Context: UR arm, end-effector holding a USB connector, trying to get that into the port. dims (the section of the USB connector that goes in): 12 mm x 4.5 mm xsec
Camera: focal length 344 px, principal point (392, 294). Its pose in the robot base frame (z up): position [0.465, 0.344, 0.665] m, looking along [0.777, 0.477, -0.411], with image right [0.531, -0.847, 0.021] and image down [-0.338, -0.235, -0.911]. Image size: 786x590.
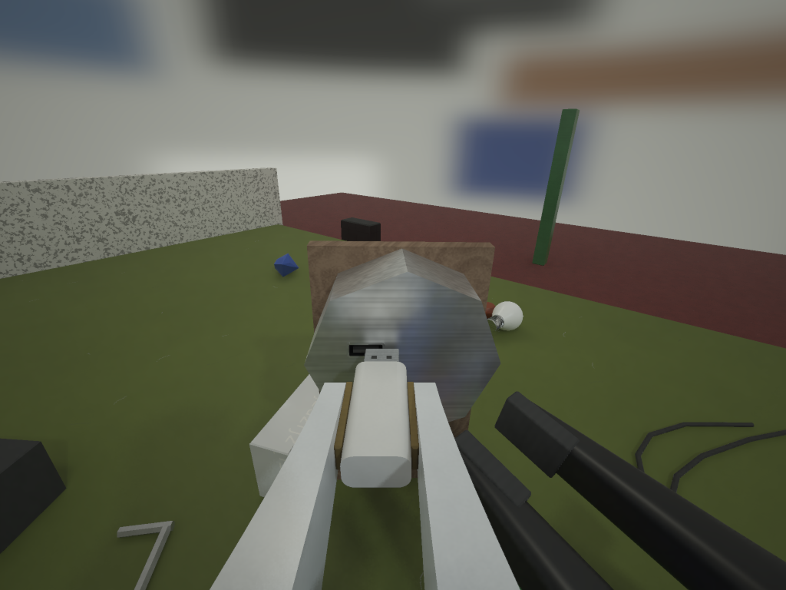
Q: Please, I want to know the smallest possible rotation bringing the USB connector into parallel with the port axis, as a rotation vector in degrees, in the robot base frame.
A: [0, 0, 3]
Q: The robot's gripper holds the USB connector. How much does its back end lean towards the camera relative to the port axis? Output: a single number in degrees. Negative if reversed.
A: 1
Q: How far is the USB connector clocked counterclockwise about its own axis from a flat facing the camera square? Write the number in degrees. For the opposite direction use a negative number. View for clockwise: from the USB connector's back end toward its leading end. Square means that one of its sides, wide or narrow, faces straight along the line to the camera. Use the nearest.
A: 3
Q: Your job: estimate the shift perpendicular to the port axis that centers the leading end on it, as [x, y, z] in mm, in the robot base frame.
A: [-3.4, 5.0, 0.2]
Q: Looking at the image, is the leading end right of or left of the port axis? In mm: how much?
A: 6.1 mm right
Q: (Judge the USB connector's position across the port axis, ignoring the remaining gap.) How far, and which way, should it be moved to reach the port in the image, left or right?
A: 6.1 mm left
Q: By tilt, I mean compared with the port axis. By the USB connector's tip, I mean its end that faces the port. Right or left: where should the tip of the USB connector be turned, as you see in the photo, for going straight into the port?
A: left
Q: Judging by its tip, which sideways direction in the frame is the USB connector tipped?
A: Right
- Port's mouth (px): (365, 350)
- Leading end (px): (382, 353)
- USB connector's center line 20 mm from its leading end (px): (380, 389)
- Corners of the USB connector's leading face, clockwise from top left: (365, 348), (398, 348), (398, 358), (366, 358)
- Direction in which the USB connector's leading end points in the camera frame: [0.00, -0.40, 0.92]
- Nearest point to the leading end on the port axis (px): (365, 353)
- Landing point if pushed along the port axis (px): (382, 350)
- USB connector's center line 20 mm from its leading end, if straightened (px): (383, 389)
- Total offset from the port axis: 6.1 mm
